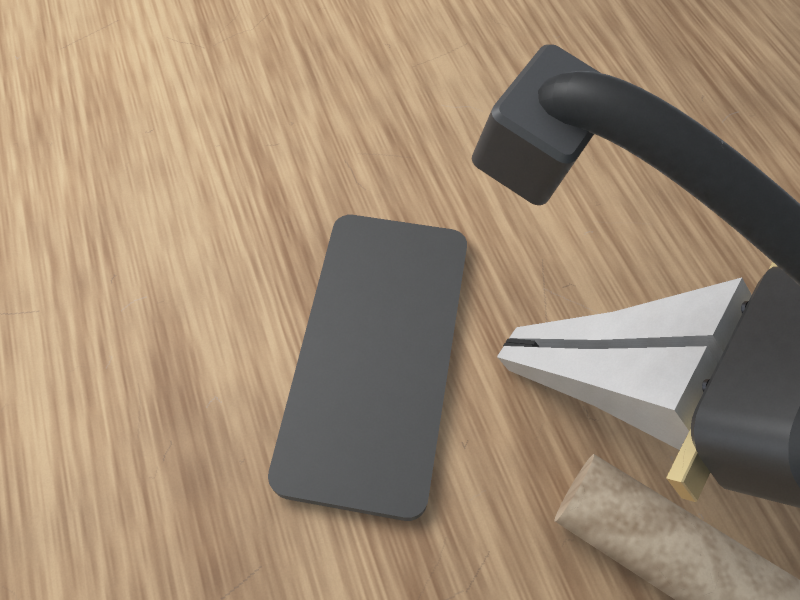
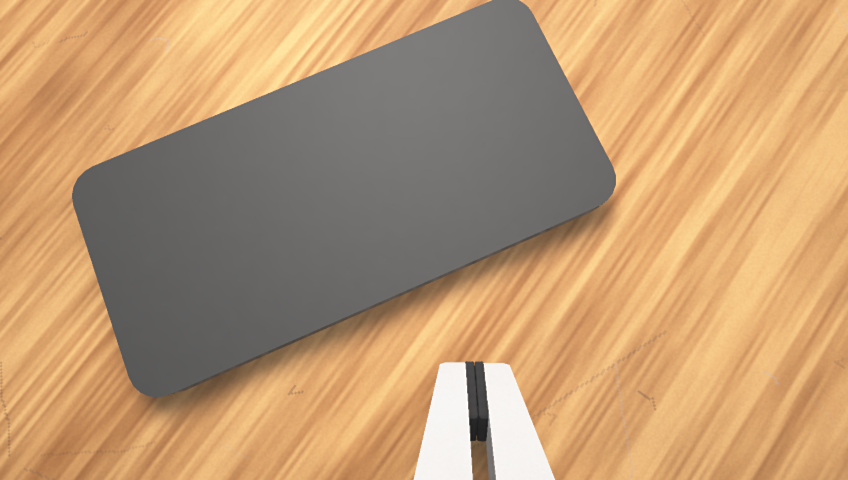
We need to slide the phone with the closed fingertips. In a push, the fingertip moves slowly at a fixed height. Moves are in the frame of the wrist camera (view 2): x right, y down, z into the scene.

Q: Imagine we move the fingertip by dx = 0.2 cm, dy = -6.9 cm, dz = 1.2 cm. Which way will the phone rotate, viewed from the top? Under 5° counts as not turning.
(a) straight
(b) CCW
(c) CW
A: b
